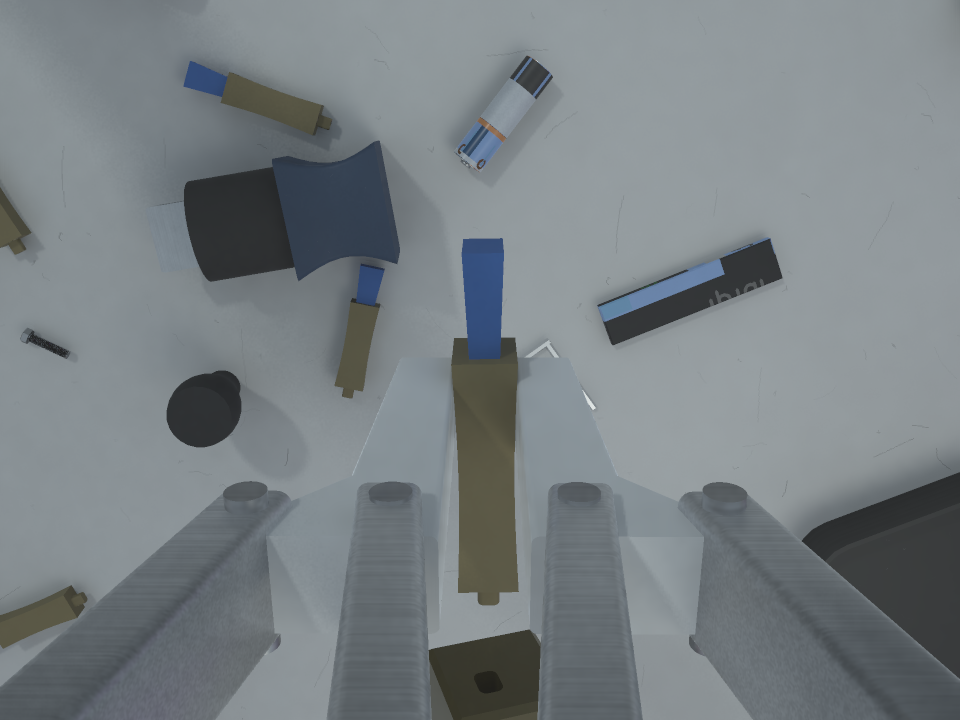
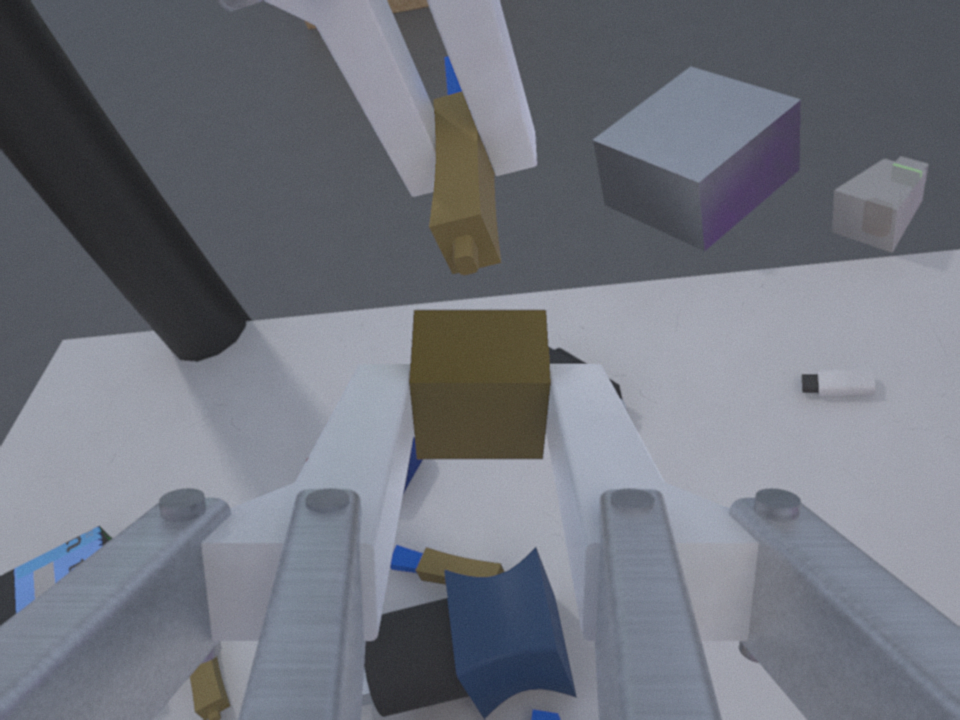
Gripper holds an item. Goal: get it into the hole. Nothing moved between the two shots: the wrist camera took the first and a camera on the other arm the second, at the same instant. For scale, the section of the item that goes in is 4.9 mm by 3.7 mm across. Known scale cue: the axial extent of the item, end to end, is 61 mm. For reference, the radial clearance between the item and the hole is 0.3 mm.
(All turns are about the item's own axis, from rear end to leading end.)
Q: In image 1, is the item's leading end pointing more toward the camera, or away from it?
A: away

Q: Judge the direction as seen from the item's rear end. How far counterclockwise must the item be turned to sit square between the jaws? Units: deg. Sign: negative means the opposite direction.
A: 0
